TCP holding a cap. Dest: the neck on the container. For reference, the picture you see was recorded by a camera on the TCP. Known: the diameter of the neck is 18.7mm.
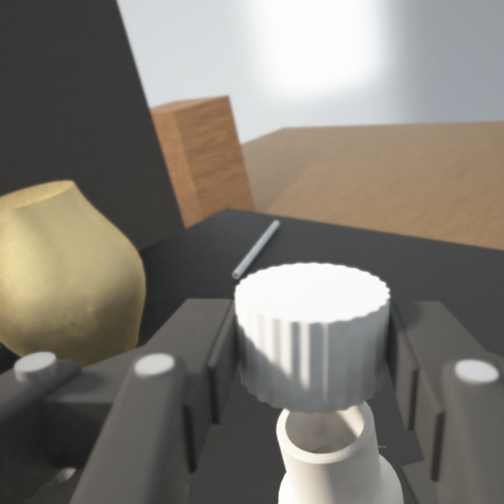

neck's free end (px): [324, 421]
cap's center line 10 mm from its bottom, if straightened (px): [301, 322]
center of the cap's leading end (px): [311, 368]

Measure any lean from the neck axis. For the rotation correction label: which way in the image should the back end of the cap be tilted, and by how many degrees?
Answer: Left, 10°

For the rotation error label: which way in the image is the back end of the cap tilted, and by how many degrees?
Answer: Right, 10°
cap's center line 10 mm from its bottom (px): [311, 317]

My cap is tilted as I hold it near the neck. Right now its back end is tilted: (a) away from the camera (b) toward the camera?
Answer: a

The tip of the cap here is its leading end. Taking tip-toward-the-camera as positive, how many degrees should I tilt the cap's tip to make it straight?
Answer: -6 degrees
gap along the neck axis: 12.8 mm
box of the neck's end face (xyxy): [276, 387, 373, 461]
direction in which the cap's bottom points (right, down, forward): [0.02, 0.95, 0.30]
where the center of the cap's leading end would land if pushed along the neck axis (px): [322, 421]
